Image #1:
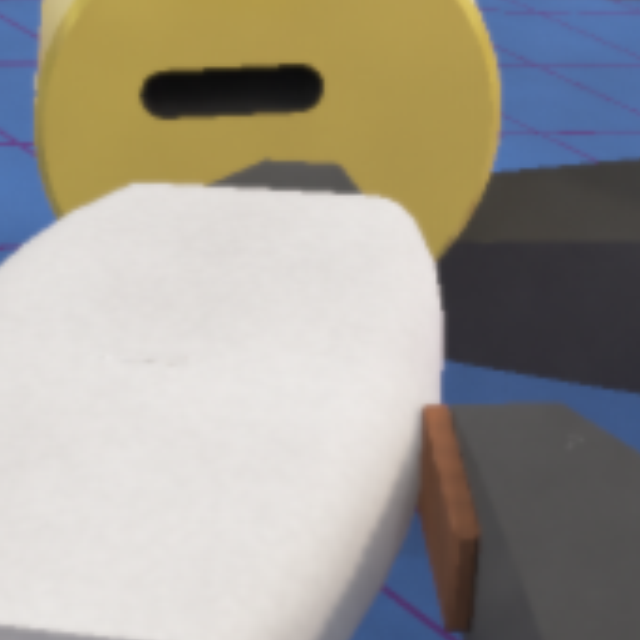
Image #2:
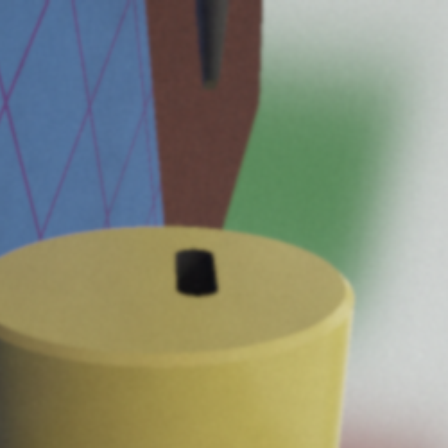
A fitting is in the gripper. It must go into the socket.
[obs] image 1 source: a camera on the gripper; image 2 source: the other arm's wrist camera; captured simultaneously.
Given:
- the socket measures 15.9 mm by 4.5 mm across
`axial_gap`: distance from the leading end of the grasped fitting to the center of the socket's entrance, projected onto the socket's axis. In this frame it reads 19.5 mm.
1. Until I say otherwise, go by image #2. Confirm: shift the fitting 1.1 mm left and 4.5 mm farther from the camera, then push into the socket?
Not yet. Swing the fitting's back end 16° closer to the camera, pivoting on its tip. Then make that move, and push it straight in.
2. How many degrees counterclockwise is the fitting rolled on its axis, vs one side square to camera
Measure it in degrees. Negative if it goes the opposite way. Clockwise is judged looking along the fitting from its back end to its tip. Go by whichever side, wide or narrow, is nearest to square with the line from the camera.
3
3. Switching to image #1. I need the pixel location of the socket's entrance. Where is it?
[232, 91]
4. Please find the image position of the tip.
[301, 168]
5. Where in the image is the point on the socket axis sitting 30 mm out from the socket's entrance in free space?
[250, 239]
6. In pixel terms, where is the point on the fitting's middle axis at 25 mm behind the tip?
[225, 311]
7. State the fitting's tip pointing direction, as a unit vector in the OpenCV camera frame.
[0.29, -0.54, 0.79]
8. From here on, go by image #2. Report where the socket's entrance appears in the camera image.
[195, 271]
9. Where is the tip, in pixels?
[210, 85]
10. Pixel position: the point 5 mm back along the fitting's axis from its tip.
[211, 26]
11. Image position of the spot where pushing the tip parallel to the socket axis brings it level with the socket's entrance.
[205, 285]
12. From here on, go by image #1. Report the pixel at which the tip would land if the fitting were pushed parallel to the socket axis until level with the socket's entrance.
[284, 78]
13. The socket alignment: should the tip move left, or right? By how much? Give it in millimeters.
4.6 mm left
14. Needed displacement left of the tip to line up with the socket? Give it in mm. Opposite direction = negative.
4.6
